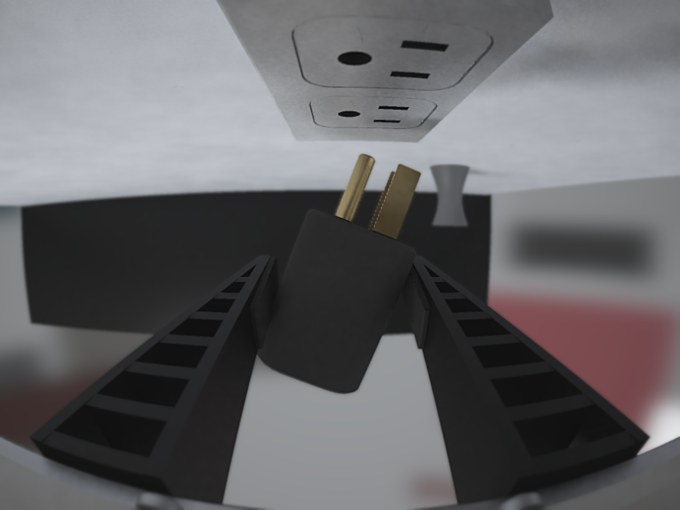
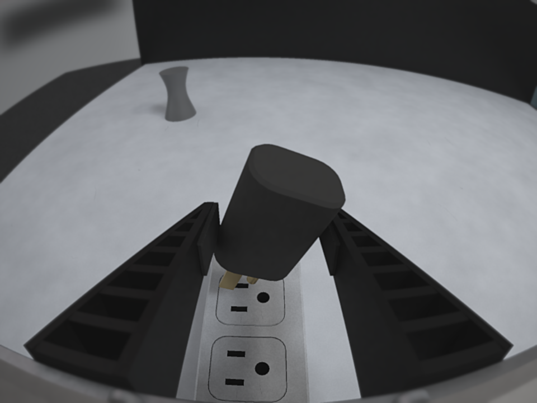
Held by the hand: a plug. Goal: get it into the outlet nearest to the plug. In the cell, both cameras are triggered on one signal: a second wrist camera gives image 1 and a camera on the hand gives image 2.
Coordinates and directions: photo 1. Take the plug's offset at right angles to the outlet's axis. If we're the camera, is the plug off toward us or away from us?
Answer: away from us
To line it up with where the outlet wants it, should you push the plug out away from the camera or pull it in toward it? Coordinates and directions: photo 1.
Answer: Pull in
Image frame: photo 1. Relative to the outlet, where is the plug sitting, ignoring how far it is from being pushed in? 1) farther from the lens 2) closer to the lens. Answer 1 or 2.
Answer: 1
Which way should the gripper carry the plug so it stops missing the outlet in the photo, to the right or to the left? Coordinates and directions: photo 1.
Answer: It should carry it to the left.
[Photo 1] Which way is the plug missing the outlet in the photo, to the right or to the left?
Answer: It's missing it to the right.
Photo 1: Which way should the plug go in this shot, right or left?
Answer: It should go left.
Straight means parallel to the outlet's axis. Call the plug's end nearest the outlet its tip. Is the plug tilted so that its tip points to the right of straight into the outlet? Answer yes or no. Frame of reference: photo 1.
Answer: yes
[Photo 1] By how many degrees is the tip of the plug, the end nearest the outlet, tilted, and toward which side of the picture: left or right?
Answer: 21° to the right
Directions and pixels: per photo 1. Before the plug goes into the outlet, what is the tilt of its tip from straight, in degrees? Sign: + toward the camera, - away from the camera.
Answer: -4°
